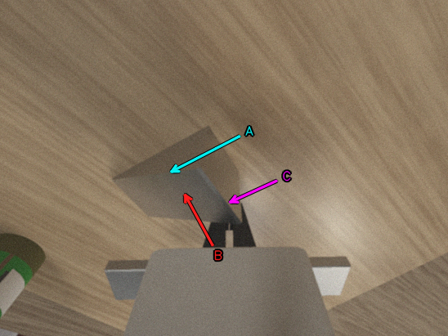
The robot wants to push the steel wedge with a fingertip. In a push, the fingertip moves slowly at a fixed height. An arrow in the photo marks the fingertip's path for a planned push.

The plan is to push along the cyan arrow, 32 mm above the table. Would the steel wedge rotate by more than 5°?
Yes

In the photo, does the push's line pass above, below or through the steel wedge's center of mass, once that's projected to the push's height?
Above it

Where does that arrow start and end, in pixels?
From (239, 136) to (171, 171)
